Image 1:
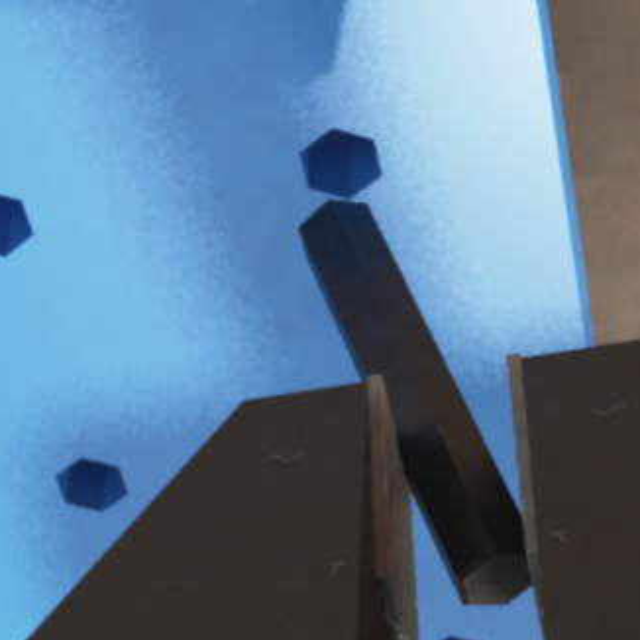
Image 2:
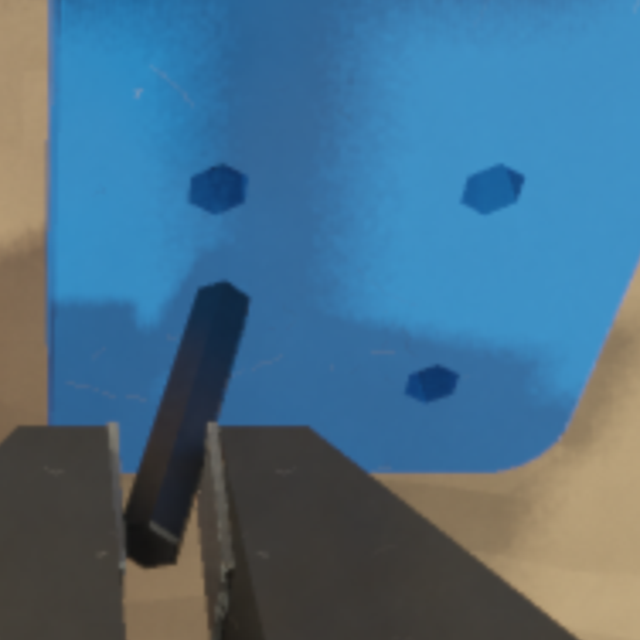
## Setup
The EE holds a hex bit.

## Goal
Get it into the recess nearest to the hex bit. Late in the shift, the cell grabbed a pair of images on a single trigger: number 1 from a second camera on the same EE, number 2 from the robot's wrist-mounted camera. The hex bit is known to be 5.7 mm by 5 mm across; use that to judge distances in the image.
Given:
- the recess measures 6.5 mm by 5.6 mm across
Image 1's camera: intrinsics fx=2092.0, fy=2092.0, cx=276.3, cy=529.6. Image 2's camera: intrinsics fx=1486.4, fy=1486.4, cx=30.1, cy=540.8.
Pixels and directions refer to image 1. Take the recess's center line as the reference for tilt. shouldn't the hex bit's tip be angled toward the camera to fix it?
no

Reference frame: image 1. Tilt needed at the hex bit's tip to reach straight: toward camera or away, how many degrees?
Away, 3°

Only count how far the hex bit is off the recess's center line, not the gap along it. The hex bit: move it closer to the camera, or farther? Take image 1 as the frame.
Farther

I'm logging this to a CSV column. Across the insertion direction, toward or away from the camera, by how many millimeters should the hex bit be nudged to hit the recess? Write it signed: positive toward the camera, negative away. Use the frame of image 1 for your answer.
-3.3

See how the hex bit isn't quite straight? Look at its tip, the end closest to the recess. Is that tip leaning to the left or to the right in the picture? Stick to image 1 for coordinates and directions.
Left

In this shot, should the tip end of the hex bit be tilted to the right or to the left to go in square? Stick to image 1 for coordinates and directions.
It should be tilted to the right.
